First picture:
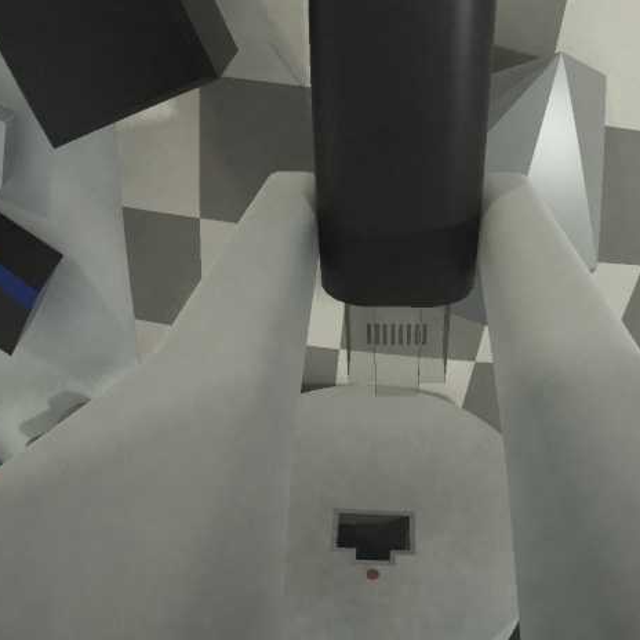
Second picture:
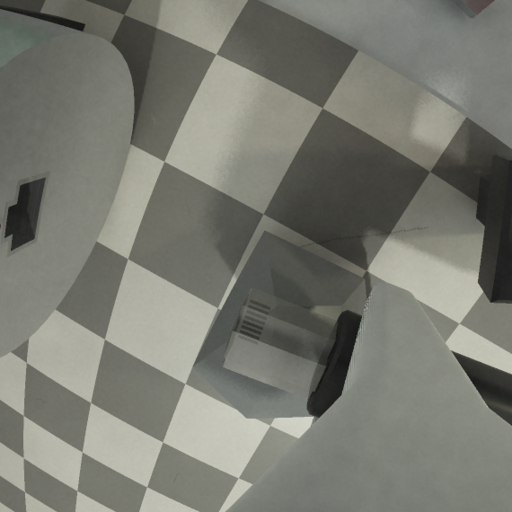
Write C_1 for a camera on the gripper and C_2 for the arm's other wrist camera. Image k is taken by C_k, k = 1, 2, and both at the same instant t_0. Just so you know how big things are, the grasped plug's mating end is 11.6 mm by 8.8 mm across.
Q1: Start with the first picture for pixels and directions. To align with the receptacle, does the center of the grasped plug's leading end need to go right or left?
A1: Left
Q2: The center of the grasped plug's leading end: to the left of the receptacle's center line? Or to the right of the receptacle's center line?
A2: Right
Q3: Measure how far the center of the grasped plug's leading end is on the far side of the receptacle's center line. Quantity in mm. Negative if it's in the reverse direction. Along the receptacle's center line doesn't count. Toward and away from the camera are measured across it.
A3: -1.2
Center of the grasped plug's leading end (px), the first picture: x=396, y=365
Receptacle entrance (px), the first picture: x=373, y=531
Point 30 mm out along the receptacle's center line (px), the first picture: x=382, y=425
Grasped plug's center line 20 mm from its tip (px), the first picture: x=398, y=233
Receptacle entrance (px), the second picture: x=27, y=213
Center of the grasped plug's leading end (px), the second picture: x=236, y=326
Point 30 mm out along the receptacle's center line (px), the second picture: x=165, y=282
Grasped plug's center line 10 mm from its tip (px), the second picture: x=295, y=349
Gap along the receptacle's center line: 43.5 mm
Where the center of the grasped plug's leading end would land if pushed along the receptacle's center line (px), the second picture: x=22, y=221
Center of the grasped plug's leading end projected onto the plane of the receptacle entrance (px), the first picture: x=380, y=538
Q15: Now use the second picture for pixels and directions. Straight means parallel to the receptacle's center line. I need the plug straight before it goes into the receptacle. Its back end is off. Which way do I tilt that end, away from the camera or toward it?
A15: Away from the camera.
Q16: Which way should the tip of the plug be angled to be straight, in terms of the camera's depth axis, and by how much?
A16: Toward the camera, 2°
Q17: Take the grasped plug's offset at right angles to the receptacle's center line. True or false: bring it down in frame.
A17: False
